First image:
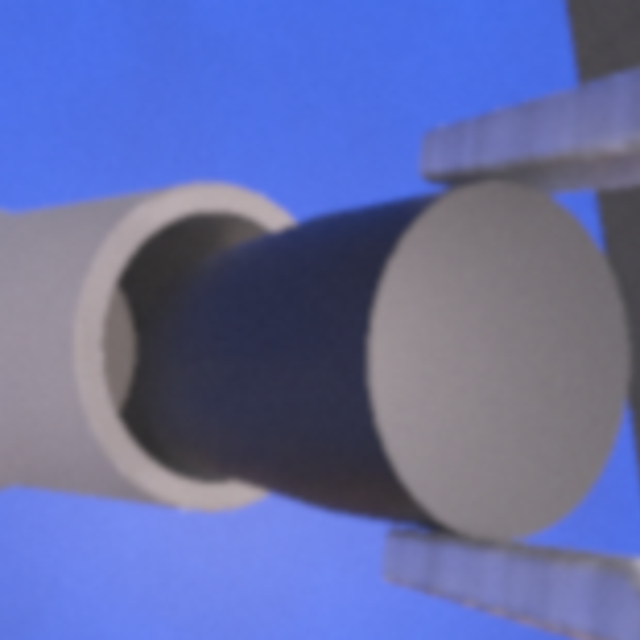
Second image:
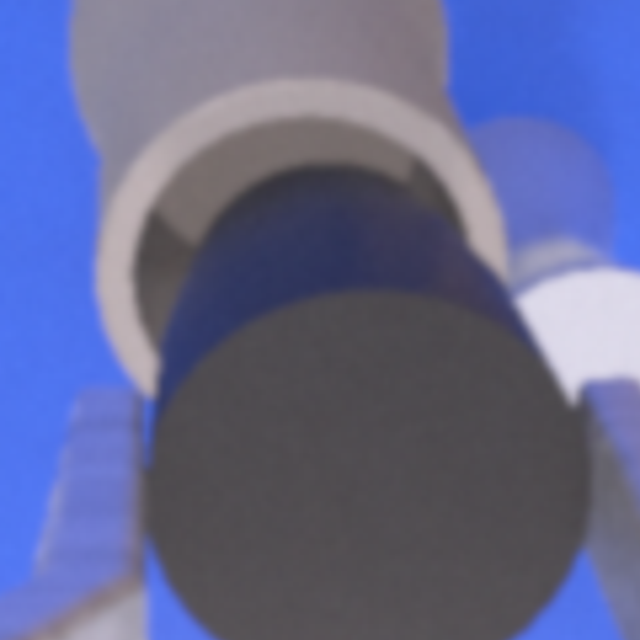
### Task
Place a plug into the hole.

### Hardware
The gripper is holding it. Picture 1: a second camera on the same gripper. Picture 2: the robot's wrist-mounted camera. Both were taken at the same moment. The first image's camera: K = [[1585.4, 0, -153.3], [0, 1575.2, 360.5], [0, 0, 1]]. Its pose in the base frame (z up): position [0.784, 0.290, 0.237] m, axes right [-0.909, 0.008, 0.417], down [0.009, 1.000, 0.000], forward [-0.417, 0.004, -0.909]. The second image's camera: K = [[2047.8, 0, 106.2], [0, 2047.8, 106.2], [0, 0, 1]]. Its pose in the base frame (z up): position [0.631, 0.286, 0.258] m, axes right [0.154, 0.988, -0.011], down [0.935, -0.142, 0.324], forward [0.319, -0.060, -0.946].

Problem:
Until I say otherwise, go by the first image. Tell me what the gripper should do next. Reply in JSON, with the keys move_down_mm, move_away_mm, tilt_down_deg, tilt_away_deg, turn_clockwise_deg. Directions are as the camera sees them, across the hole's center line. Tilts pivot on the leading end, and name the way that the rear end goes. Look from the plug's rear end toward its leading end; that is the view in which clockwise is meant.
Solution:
{"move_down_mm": -1.5, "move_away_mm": 0.5, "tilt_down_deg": 1, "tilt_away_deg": -1, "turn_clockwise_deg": 0}
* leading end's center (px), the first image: [225, 364]
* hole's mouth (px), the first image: [217, 347]
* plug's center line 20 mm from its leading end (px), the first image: [392, 362]
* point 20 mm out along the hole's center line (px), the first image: [376, 345]
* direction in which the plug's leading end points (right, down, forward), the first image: [-0.44, 0.01, 0.90]
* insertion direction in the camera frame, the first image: [-0.42, 0.00, 0.91]
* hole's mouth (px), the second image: [302, 276]
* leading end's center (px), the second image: [325, 290]
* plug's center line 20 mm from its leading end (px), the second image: [350, 413]
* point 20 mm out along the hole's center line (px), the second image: [326, 402]
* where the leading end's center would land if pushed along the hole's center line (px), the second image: [323, 280]
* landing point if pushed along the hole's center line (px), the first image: [212, 364]
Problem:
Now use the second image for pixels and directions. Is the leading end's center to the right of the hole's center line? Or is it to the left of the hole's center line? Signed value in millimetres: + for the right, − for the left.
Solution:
+1
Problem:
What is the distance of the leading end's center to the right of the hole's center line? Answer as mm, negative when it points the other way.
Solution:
+1
